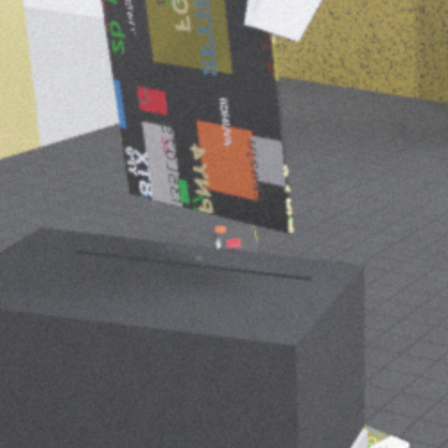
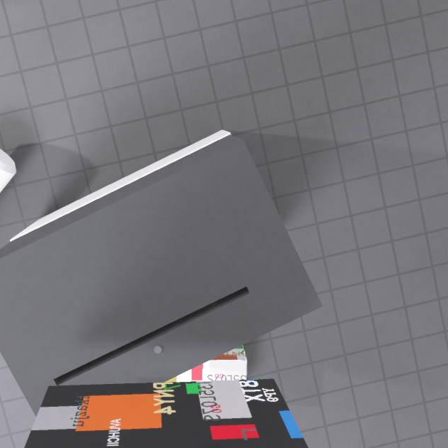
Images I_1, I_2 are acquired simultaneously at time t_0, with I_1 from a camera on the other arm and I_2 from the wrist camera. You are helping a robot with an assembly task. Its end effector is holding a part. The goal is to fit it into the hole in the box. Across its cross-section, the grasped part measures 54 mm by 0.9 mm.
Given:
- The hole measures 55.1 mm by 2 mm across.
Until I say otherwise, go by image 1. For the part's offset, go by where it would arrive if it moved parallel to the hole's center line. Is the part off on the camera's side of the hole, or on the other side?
the other side
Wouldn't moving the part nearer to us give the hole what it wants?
Yes
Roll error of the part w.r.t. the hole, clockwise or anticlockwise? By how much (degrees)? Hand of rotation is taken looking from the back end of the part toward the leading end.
clockwise, 26°
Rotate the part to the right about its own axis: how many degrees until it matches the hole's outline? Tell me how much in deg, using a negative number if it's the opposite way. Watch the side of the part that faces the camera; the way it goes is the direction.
26
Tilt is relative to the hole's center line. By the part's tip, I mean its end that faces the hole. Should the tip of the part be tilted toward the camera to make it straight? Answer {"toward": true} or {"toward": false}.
{"toward": false}
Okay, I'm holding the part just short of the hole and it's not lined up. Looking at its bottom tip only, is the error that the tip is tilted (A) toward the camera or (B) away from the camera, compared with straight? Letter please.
A
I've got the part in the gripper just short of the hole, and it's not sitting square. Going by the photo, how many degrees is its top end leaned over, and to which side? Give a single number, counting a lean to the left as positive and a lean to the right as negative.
3°
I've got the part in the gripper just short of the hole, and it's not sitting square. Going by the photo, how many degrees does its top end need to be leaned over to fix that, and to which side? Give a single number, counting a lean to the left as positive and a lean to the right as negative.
-3°
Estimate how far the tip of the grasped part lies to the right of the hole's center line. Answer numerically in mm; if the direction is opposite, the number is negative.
4.0
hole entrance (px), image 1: [192, 265]
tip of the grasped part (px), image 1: [207, 213]
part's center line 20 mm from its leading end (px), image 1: [196, 125]
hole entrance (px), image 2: [151, 336]
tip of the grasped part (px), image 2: [163, 383]
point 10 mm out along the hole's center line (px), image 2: [148, 352]
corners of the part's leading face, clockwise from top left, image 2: [54, 385], [268, 378], [267, 382], [54, 389]
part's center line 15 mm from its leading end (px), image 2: [164, 414]
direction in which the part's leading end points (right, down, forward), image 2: [-0.09, -0.08, 0.99]
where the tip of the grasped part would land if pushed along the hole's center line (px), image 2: [164, 366]
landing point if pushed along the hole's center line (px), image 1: [209, 253]
